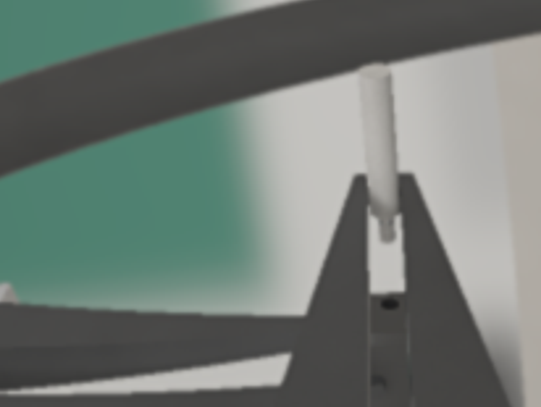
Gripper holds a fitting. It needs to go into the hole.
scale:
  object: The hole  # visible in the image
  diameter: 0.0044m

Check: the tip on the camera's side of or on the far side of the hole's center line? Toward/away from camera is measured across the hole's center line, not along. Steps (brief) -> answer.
Tip at (387, 238), hole at (390, 303)
Gap along the axis ≈ 21.9 mm
Pushed straight in, it lands at (390, 311)
Its miss has a component of 7.6 px towards the camera
Scale that way ≈ 2.72 px/mm
Offset = 7.6 / 2.72 = 2.8 mm
Answer: camera's side

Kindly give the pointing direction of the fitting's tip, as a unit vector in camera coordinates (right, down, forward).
[0.07, 0.91, 0.40]

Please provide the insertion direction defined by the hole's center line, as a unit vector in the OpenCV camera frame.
[0.04, 0.91, 0.42]

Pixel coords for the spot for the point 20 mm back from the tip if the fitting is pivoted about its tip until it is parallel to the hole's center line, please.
(384, 163)
